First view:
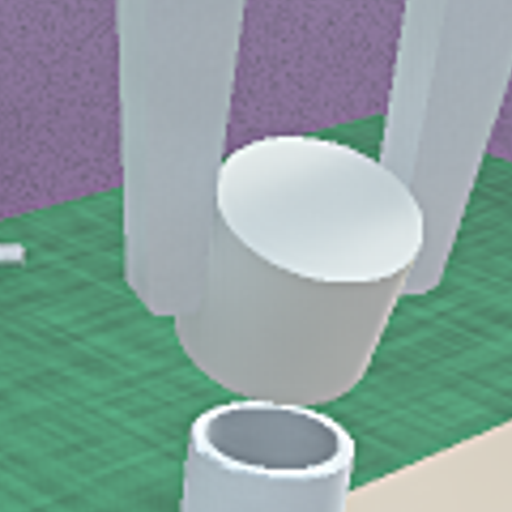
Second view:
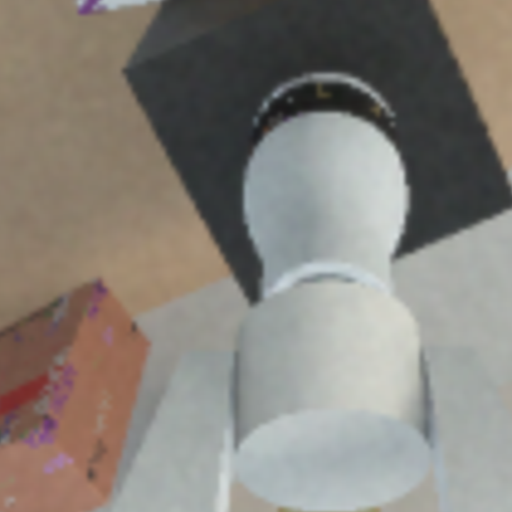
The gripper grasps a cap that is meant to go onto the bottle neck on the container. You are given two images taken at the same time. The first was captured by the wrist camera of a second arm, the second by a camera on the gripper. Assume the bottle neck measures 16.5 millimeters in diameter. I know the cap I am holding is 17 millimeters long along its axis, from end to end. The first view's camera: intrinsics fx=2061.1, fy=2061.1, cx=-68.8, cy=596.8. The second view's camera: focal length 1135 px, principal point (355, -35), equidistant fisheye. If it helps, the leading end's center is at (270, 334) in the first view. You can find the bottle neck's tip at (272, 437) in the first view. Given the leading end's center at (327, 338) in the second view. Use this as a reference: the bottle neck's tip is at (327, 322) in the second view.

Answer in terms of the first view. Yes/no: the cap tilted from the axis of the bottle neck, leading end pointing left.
yes
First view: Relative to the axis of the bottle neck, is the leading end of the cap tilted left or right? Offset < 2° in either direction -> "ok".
left
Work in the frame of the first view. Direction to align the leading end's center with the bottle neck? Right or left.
right
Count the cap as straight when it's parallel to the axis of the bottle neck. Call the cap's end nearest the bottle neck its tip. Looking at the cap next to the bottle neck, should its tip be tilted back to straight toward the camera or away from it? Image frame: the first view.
Its tip should be tilted back toward the camera.
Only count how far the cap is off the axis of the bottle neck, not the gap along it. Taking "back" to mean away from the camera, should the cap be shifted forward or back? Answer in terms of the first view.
forward
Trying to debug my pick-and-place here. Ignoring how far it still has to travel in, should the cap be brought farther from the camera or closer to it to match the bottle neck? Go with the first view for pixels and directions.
Closer
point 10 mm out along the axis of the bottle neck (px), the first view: (284, 347)
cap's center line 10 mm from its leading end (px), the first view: (299, 261)
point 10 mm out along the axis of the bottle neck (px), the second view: (327, 365)
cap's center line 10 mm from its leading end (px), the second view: (330, 410)
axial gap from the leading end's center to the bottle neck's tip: 9.8 mm
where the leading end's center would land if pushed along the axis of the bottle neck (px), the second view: (327, 297)
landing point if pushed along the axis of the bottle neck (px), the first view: (259, 421)
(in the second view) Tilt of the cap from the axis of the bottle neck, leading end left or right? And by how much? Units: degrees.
1° left
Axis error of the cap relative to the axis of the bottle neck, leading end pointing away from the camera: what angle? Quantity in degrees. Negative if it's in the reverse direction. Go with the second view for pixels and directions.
-21
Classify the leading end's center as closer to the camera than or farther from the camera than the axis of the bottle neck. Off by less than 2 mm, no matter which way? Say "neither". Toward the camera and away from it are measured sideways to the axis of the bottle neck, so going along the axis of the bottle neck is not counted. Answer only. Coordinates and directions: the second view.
closer
